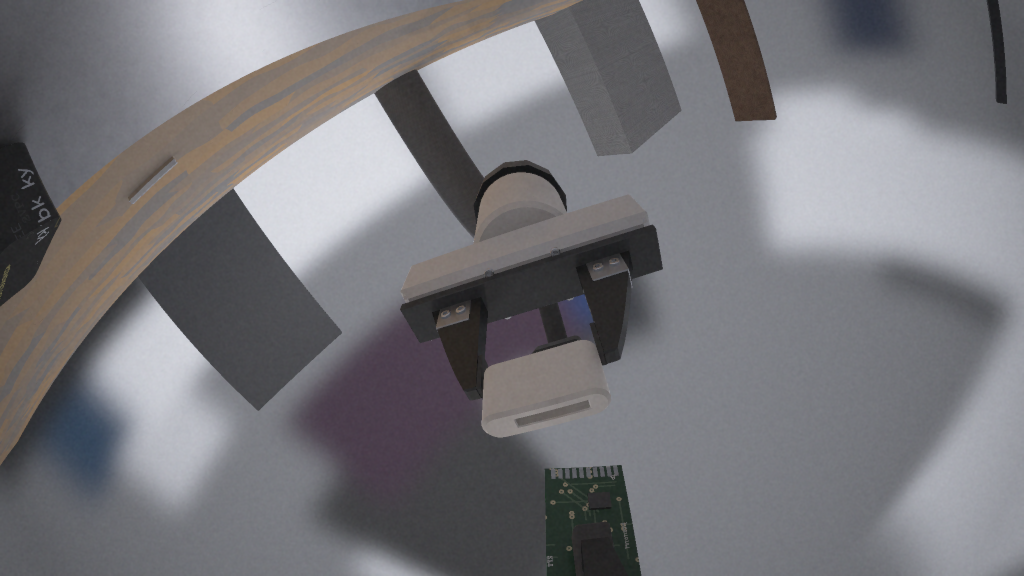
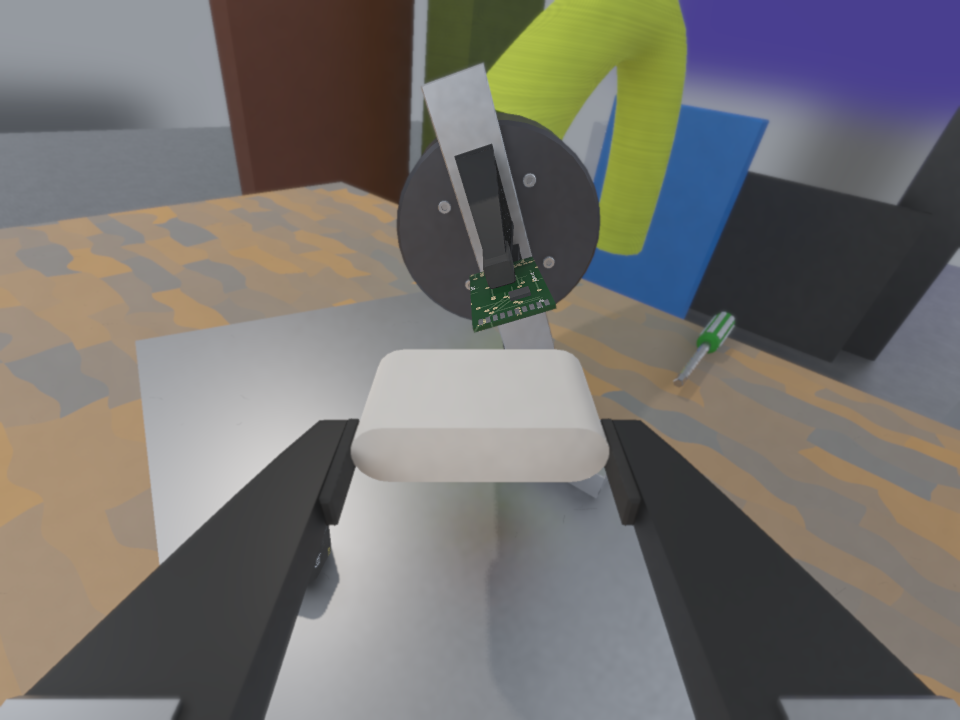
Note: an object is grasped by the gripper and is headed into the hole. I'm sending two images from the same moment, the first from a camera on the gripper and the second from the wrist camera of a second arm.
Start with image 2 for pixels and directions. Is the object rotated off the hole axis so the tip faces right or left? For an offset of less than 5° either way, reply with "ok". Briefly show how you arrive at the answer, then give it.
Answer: Tip at (514, 318)
20 mm back along its center line: (507, 291)
If it were straight, that would be at (510, 287)
The difference has a component of 3.1 px left
At about 3.37 px/mm, that's 3.1 / 3.37 = 0.9 mm
Its rear end leans asin(0.9 / 20) = 3° that way, so its tip points right
Final answer: ok

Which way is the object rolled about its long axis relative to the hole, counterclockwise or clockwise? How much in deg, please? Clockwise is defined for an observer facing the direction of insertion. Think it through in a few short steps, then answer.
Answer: Across its tip, its midline runs from (473, 330) to (556, 306)
Matched to the hole, that would run from (471, 319) to (557, 317)
So it's rolled about 17° clockwise
Final answer: clockwise, 17°

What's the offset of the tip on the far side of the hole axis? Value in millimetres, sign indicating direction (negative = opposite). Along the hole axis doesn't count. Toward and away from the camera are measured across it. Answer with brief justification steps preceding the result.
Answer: Image 2: tip at (514, 318), hole at (491, 373)
Image 1: tip at (583, 468), hole at (552, 414)
Let g be the gap along the axis, d the offset away from image 2's camera, and s the offset to the right in image 2
s ≈ 6.7 mm
In image 2 it looks 14.0 mm out along the axis: 0.57 g - 0.82 d + 0.05 s = 14.0
In image 1 it looks 17.2 mm out along the axis: 0.76 g - 0.65 d - 0.05 s = 17.2
Solving: g = 21.8 mm, d = -1.5 mm
Final answer: -1.5

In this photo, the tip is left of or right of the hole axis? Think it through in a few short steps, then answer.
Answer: Tip at (514, 318), hole at (491, 373)
Gap along the axis ≈ 21.9 mm
Pushed straight in, it lands at (520, 365)
Its miss has a component of 30.3 px right
Scale that way ≈ 4.54 px/mm
Offset = 30.3 / 4.54 = 6.7 mm
Final answer: right

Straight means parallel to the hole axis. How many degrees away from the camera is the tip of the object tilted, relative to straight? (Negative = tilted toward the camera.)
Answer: -4°
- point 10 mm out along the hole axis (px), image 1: (555, 438)
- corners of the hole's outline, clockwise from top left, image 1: (515, 420), (588, 400), (590, 408), (518, 426)
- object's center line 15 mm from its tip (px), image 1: (587, 511)
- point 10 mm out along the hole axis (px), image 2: (490, 349)
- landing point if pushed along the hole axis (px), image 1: (573, 413)
